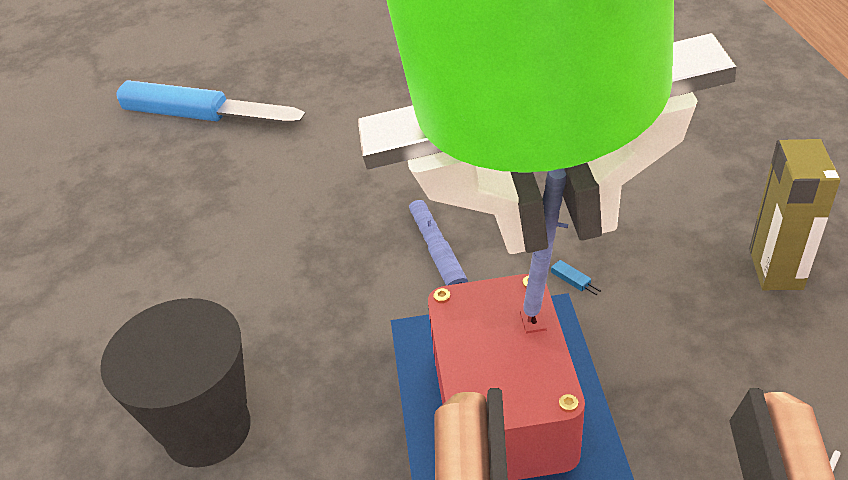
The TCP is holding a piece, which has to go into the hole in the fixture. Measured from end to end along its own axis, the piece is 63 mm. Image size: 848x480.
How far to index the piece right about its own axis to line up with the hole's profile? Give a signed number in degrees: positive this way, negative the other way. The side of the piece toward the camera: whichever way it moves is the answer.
22
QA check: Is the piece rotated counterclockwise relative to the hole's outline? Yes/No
No
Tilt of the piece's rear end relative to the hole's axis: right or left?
Right
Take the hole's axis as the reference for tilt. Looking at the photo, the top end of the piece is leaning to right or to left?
right
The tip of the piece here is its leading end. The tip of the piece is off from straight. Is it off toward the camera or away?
toward
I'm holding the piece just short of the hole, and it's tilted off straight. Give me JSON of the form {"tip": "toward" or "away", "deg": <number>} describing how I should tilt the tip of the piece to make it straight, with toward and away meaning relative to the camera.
{"tip": "away", "deg": 4}
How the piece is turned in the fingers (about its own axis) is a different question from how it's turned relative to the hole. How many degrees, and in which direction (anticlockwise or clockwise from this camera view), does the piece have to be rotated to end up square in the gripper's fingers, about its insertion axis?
21°, anticlockwise
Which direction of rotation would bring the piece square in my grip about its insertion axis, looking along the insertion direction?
Counterclockwise
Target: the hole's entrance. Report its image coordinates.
(533, 318)
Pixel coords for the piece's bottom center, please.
(529, 318)
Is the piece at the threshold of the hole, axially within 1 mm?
Yes
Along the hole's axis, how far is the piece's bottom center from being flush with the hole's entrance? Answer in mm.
0 mm
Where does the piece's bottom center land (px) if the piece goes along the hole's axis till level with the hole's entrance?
(529, 319)
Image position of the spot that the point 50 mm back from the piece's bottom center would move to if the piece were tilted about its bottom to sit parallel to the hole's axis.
(530, 211)
